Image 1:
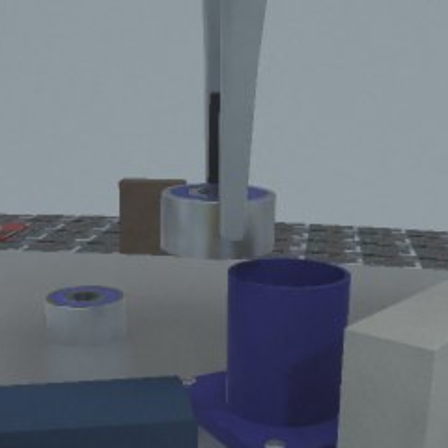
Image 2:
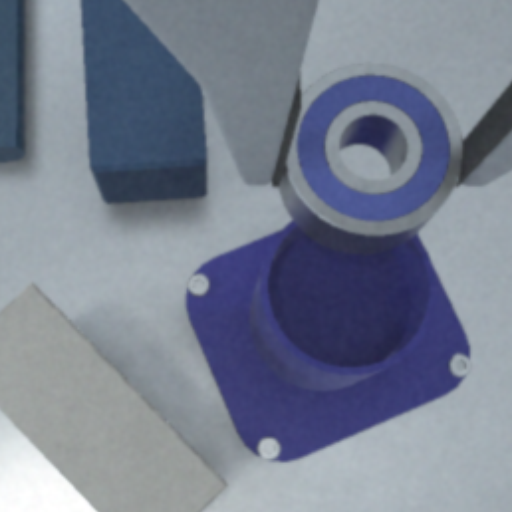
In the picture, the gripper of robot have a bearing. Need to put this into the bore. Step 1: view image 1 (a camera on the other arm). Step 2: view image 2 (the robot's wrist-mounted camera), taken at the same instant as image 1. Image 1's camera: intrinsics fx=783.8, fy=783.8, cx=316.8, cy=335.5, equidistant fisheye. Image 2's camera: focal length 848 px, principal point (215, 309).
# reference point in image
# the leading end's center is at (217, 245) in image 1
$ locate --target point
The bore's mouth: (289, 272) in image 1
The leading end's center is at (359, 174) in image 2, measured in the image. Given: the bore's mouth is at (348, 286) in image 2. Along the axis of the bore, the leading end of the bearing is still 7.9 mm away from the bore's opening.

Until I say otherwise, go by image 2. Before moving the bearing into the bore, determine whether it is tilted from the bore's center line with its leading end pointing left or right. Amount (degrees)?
Right, 1 degree
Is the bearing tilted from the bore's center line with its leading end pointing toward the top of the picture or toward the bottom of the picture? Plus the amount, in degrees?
0 degrees
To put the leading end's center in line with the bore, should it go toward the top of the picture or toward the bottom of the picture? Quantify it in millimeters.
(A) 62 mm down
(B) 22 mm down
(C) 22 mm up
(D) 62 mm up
B
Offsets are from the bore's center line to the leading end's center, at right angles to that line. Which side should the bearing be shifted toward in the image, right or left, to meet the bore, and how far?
Left, 1 mm
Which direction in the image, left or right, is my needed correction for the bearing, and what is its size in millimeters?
Left, 1 mm
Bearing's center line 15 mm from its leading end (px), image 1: (218, 195)
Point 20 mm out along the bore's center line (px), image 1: (292, 206)
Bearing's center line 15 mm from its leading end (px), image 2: (372, 149)
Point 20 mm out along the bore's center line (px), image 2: (366, 265)
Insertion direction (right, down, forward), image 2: [-0.01, 0.17, 0.99]
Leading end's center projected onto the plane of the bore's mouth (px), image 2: (352, 186)
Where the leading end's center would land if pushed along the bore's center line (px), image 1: (216, 271)
